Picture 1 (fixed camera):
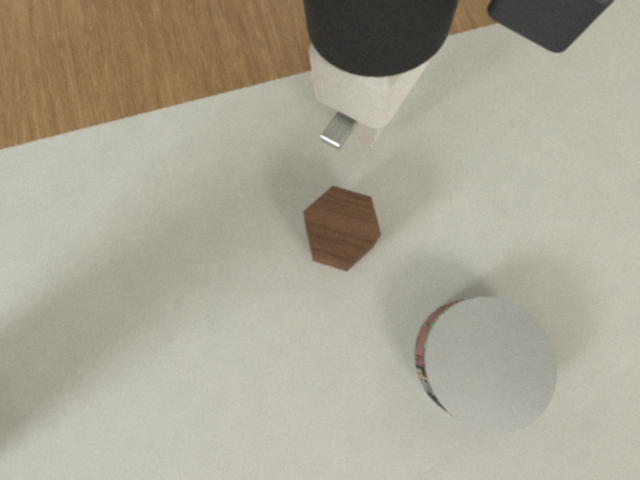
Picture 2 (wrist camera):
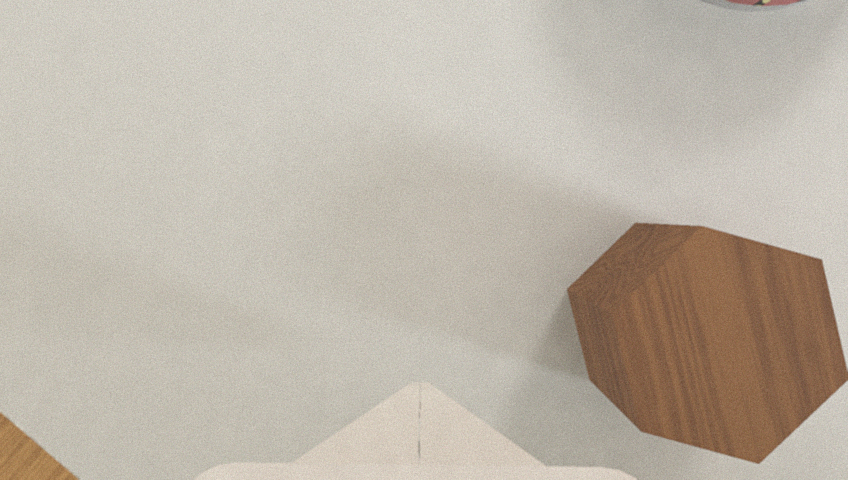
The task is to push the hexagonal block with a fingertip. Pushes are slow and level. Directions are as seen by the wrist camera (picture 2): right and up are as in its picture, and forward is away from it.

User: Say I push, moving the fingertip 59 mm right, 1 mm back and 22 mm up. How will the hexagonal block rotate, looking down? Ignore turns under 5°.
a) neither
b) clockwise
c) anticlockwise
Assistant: b

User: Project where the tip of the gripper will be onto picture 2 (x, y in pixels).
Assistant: (647, 312)
